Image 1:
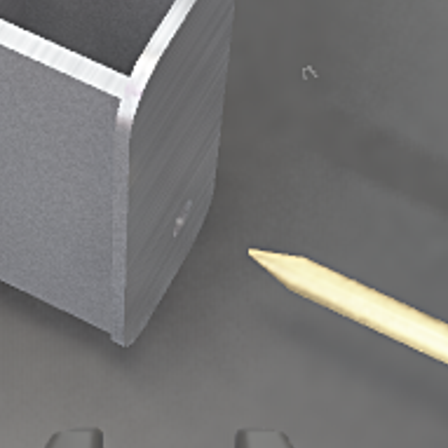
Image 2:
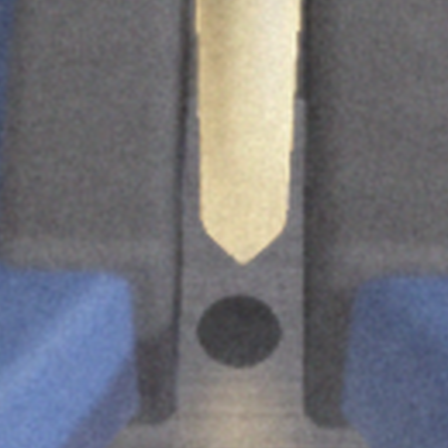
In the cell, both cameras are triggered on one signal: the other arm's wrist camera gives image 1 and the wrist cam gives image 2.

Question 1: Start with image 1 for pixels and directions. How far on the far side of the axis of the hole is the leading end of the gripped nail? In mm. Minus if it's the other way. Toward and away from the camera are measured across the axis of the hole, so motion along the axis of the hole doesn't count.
0.1
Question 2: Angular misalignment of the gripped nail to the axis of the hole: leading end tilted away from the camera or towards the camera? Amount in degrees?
0°
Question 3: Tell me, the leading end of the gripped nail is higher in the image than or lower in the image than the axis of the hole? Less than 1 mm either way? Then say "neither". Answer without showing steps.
neither
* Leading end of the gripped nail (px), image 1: (249, 251)
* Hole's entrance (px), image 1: (182, 217)
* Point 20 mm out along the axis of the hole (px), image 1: (311, 278)
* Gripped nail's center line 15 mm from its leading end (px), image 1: (347, 297)
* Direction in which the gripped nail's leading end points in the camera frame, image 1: [-0.88, -0.42, 0.21]
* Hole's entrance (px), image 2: (239, 325)
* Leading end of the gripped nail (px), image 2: (243, 258)
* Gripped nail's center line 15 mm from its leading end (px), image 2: (244, 154)
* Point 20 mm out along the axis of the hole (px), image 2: (240, 198)
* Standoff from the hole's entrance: 10.6 mm
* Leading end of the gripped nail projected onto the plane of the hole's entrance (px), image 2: (242, 321)
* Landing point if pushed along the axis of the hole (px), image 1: (181, 219)
